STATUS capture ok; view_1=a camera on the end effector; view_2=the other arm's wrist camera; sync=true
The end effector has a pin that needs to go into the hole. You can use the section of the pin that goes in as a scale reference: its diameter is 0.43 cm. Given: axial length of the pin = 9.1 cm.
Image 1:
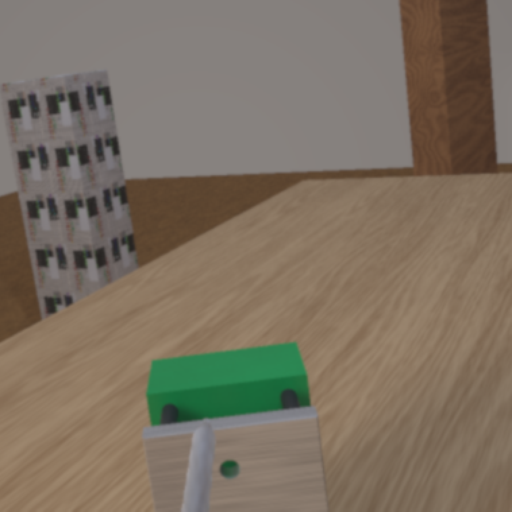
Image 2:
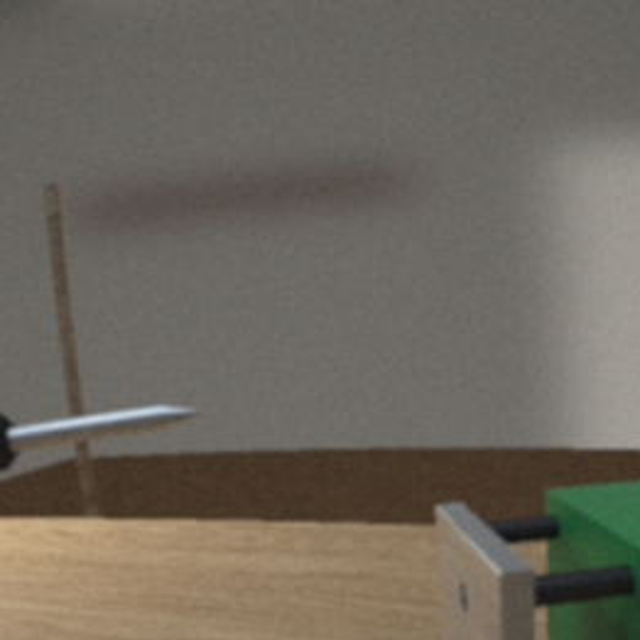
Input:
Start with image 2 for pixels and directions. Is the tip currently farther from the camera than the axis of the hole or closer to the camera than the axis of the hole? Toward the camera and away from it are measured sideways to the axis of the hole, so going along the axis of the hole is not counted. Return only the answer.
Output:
closer

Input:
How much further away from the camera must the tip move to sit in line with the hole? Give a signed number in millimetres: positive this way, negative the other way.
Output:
6.8

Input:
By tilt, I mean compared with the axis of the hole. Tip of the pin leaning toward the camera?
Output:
Yes

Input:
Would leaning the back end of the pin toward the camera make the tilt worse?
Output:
No

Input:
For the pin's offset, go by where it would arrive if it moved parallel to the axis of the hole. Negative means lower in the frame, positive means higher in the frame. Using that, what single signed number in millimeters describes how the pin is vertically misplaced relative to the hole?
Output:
+36.3 mm

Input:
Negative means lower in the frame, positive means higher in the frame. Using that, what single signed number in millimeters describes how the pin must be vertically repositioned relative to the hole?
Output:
-36.3 mm
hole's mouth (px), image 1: [229, 469]
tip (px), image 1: [206, 420]
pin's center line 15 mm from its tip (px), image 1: [200, 464]
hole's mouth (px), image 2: [463, 598]
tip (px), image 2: [200, 412]
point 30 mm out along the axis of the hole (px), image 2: [293, 618]
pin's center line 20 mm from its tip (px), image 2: [83, 428]
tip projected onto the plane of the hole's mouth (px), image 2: [449, 386]
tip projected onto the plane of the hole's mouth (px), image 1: [205, 338]
